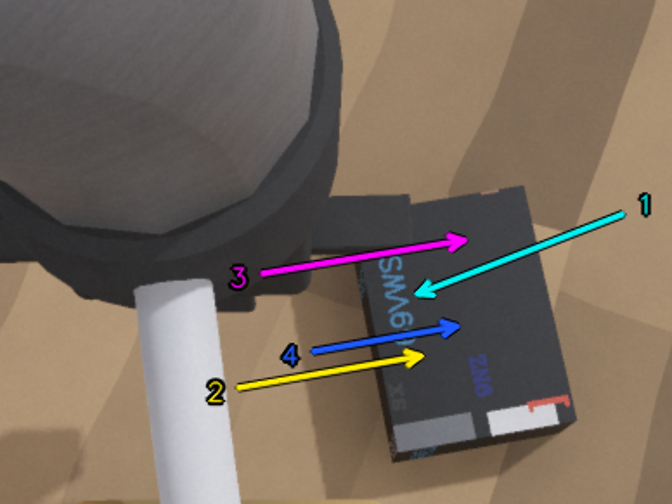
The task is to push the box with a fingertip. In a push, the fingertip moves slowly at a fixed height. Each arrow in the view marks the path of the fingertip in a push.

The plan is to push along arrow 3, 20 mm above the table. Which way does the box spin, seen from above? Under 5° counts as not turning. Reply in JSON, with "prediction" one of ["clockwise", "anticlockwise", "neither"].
{"prediction": "clockwise"}
